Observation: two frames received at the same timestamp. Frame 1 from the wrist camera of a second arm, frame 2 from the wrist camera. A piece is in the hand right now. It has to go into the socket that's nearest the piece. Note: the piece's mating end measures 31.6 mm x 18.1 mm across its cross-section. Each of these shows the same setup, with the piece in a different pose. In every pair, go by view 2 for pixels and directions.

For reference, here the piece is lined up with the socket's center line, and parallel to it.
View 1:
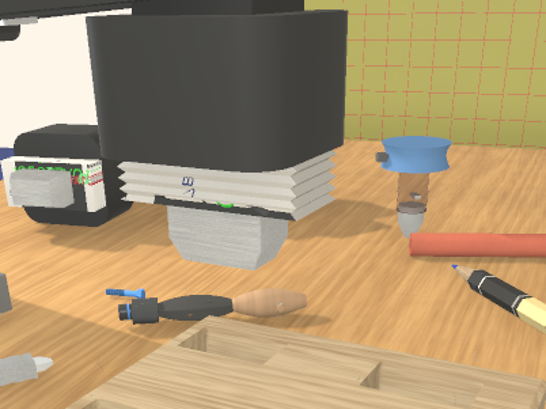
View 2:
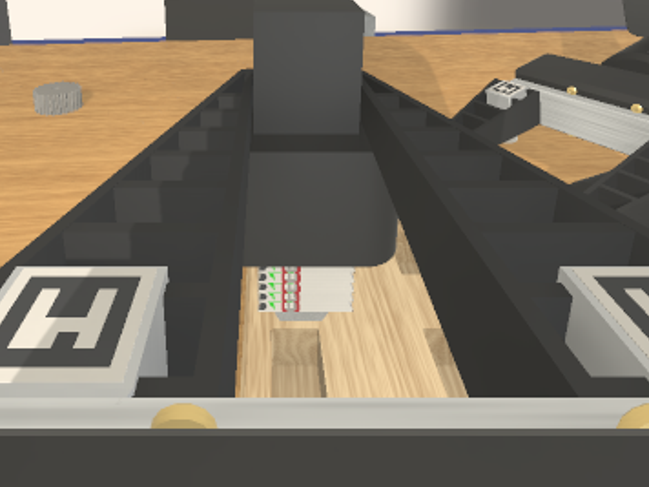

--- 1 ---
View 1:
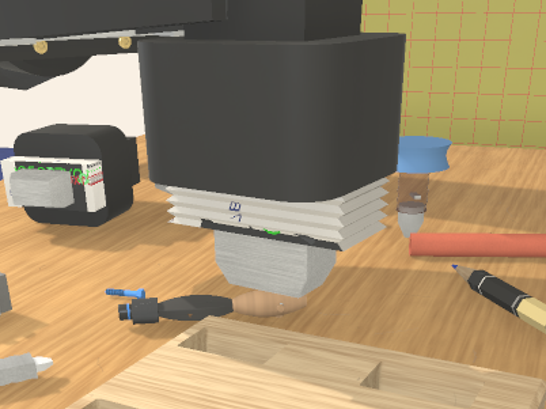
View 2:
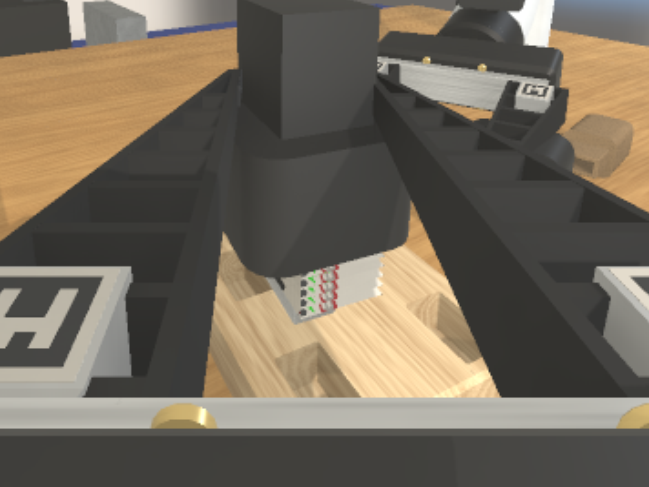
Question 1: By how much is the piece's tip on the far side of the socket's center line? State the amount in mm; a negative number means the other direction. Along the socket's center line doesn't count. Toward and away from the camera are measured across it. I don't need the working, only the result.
13.7
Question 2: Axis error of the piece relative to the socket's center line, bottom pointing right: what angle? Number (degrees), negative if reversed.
0.0
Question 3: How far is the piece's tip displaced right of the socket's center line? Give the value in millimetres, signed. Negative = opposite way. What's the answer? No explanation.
-8.2
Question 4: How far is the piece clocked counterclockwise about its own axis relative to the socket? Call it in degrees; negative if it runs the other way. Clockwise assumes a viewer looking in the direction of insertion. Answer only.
-4.9
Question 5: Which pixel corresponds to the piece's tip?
[297, 293]
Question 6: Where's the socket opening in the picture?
[320, 384]

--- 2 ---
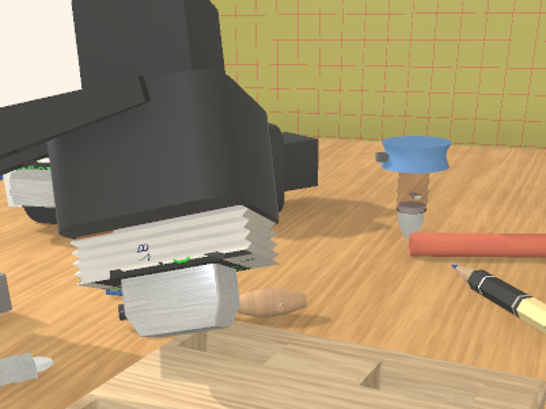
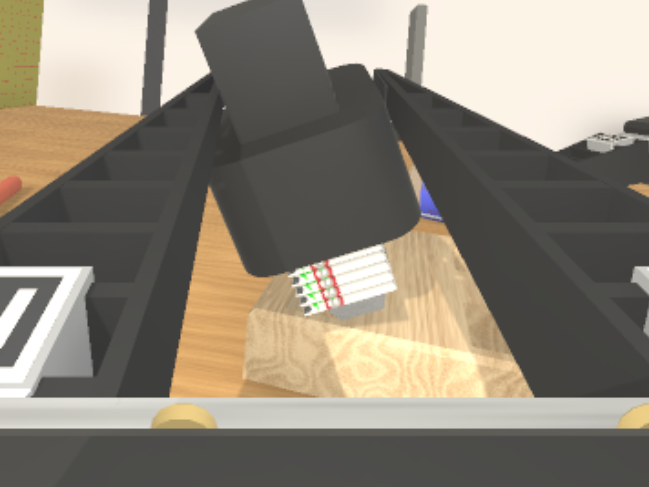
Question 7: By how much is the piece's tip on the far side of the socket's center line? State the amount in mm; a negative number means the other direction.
-10.1
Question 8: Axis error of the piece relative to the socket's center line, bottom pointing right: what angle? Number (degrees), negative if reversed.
22.2
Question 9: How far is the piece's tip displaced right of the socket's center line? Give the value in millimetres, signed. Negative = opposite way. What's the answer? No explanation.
12.4
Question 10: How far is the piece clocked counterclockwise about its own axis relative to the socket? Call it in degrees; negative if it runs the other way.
11.4
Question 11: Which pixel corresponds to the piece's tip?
[357, 288]
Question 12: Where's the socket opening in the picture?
[320, 293]

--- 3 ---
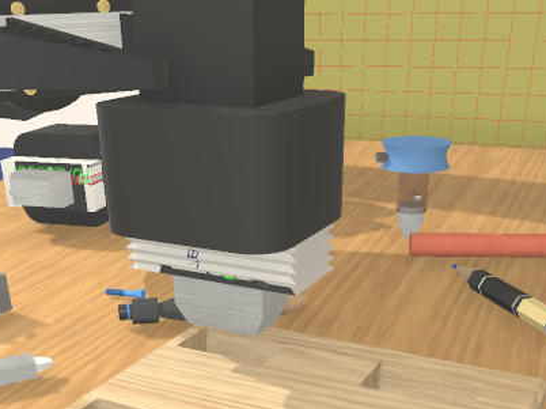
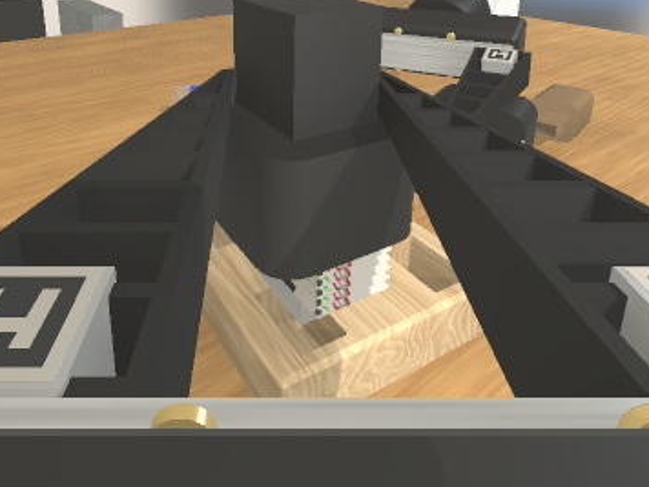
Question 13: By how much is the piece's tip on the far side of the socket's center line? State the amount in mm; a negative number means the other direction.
0.0
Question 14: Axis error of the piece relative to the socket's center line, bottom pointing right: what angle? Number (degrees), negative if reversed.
0.0
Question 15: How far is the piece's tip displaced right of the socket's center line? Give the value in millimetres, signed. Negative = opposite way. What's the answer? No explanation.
0.0
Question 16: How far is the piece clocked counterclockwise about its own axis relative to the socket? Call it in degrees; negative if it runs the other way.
0.0
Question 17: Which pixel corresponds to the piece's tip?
[298, 293]
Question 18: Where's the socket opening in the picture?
[298, 313]

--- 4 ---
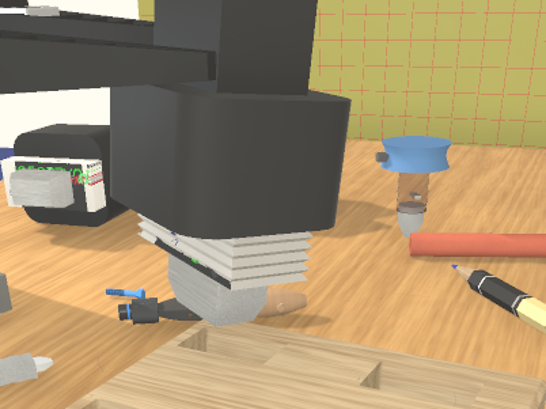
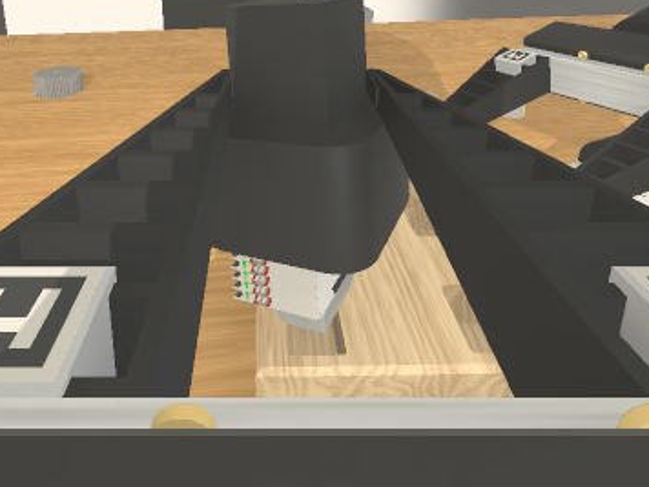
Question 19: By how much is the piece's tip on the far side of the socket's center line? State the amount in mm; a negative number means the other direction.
-5.8
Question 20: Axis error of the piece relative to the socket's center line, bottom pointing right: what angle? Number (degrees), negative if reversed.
4.4
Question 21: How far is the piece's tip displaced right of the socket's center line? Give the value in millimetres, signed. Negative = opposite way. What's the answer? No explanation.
1.4
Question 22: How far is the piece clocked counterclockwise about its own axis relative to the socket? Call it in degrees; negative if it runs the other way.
-27.8
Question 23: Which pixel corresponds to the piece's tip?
[318, 303]
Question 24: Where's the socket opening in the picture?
[313, 318]

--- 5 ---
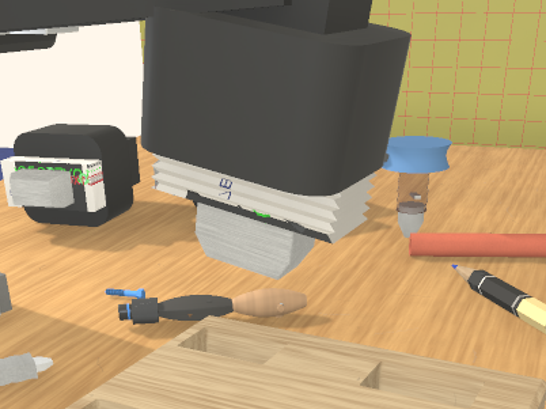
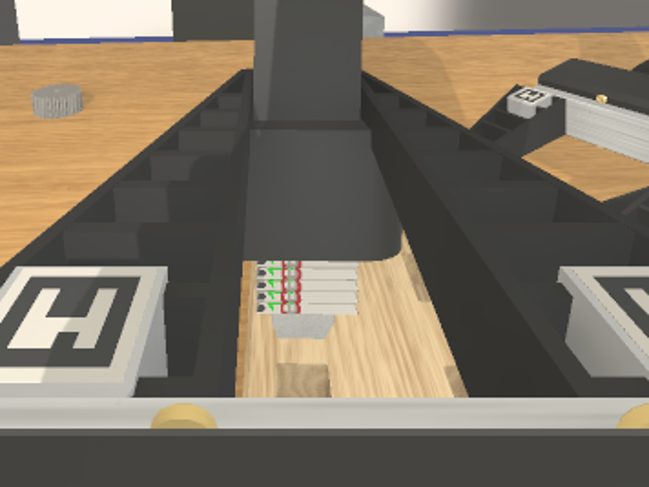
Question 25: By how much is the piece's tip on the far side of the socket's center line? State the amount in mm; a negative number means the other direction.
6.8
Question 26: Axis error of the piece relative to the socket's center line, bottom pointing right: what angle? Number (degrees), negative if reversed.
0.4
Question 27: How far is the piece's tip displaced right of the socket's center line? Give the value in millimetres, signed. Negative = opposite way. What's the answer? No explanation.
-2.1
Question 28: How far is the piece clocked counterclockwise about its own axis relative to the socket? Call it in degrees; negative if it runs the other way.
0.9
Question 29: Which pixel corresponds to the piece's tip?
[299, 314]
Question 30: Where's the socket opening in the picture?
[303, 404]
